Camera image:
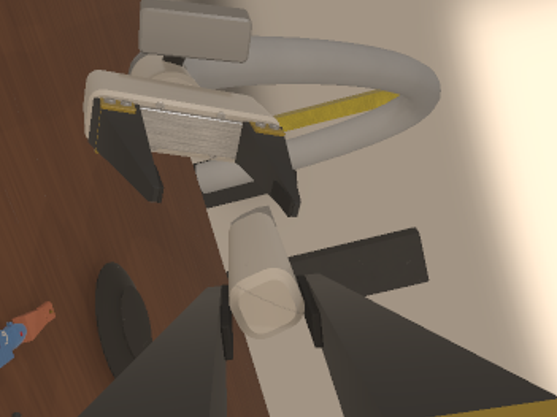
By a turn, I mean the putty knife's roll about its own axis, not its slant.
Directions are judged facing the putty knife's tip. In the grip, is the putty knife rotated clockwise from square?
yes

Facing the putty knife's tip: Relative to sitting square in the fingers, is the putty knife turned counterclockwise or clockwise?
clockwise
